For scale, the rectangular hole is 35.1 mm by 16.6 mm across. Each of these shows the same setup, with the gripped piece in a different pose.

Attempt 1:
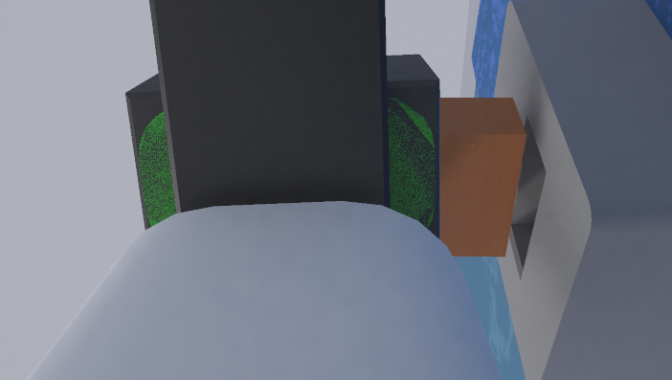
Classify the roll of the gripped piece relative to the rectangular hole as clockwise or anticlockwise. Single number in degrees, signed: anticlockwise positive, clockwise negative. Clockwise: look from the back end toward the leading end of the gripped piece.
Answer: 9

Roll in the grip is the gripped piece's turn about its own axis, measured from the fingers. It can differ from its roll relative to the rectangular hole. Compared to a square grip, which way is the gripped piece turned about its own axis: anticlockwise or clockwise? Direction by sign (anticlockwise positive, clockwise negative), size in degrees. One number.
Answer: -18

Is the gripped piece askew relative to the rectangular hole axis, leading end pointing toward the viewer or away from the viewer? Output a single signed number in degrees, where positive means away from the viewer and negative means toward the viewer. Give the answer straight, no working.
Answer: -1

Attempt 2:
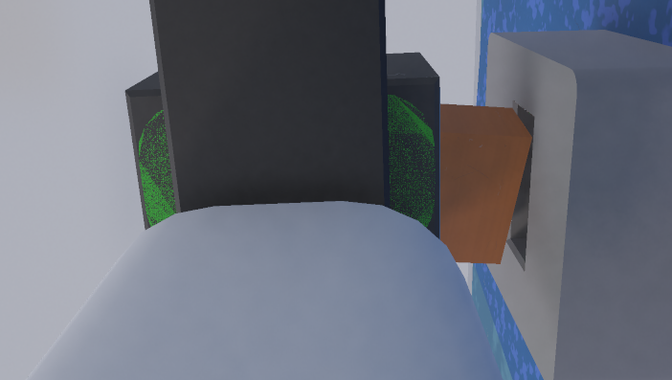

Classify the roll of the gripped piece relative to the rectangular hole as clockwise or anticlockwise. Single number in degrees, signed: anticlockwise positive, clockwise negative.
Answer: -12

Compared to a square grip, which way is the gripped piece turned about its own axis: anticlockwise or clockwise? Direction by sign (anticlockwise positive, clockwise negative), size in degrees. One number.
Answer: -12

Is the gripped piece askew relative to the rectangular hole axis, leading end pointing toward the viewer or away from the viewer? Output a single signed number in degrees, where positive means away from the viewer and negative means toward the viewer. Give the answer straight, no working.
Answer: 5

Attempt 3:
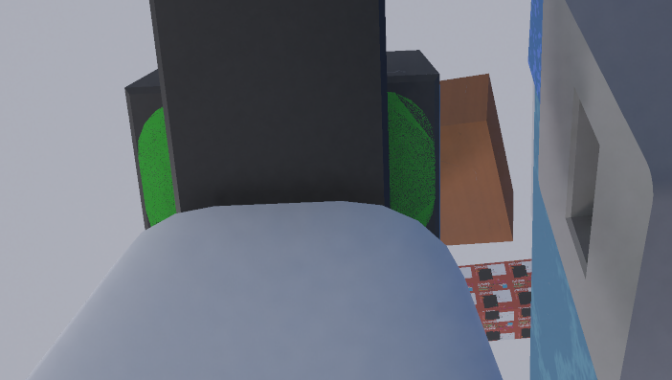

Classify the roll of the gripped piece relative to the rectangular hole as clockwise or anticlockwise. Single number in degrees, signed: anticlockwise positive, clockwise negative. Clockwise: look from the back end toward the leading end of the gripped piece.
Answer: 0

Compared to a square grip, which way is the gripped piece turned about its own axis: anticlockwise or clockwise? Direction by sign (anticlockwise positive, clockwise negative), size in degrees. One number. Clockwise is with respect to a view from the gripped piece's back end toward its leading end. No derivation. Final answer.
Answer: -25

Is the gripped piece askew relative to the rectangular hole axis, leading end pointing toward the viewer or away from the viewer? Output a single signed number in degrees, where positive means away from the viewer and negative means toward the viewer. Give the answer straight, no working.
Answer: -13

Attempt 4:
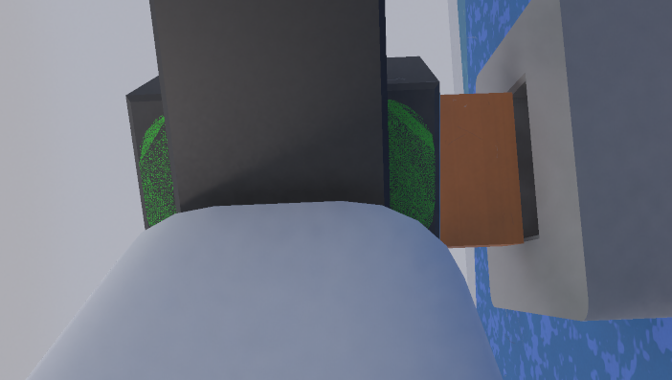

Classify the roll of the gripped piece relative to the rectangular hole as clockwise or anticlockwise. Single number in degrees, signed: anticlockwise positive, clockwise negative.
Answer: -1

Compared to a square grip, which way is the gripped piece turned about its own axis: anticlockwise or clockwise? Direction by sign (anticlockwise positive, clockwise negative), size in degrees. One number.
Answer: 26

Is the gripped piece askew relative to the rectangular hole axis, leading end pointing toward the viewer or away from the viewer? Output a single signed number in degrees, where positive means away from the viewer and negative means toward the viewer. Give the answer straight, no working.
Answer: 0

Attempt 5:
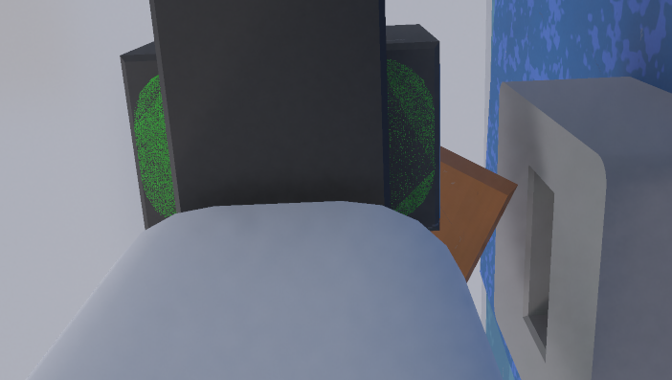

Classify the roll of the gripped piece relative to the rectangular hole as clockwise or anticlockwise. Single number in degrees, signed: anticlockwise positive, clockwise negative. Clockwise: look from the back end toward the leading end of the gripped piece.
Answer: 6

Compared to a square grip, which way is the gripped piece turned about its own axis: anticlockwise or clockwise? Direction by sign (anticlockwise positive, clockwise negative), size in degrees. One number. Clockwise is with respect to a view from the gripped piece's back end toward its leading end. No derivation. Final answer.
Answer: 11

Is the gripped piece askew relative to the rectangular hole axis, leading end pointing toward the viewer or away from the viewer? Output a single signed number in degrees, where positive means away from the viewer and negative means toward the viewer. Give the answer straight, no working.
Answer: -13
